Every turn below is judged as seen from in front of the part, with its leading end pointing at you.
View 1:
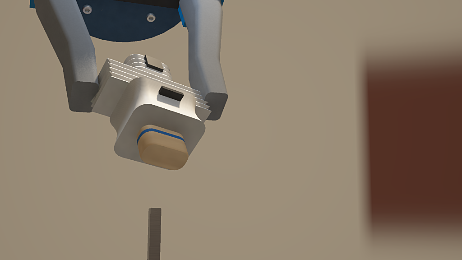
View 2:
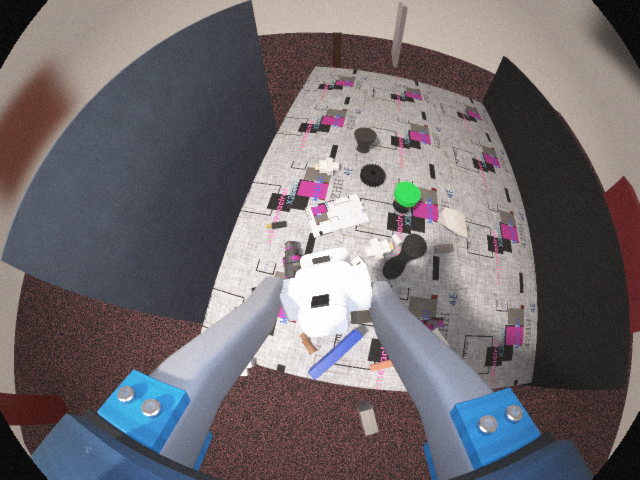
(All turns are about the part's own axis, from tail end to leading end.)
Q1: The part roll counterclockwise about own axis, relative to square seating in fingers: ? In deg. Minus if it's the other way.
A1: -16
